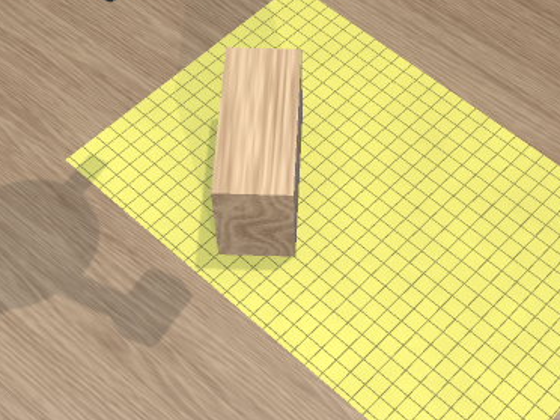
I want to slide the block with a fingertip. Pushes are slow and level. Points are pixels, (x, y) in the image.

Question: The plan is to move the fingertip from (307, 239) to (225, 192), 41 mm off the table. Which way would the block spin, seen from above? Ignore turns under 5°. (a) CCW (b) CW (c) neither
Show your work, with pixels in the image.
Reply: In the image, it goes mostly left.
The center of mass is at (260, 151). Projected to the push's height, it's at (259, 144).
The push's line passes below the center of mass.
Pushing left, below the center of mass, turns it clockwise.
Answer: b
